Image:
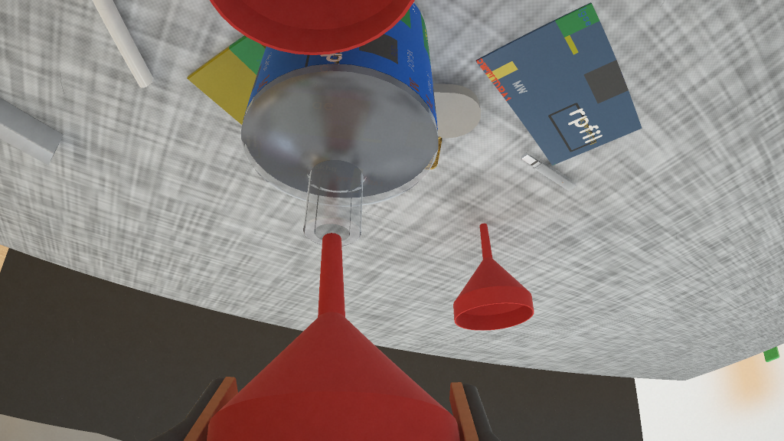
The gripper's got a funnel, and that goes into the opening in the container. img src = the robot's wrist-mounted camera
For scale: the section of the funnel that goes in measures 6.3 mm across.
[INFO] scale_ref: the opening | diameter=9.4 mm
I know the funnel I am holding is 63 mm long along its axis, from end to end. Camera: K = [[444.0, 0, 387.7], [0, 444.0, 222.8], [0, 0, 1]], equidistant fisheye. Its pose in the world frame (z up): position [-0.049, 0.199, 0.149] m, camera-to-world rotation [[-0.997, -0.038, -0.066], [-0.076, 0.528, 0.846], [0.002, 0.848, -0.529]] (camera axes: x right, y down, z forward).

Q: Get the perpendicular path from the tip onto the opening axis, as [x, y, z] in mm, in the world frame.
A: [0.1, -0.6, 0.0]
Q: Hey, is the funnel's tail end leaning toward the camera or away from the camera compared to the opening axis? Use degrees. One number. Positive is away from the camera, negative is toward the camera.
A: -14
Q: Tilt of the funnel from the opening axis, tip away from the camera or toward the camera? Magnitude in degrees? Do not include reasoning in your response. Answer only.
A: 14 degrees away
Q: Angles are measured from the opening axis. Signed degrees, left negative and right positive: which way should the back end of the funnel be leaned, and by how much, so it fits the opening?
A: -2°
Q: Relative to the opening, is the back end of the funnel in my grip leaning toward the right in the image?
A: Yes
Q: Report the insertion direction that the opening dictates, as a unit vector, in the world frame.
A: [0.00, 0.00, -1.00]
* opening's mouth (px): [332, 233]
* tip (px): [331, 239]
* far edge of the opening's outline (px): [331, 242]
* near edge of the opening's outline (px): [332, 223]
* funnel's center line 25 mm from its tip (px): [331, 319]
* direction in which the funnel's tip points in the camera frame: [-0.08, -0.69, 0.72]
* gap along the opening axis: 1.6 mm
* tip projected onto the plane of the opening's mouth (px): [332, 234]
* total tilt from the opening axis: 15 degrees
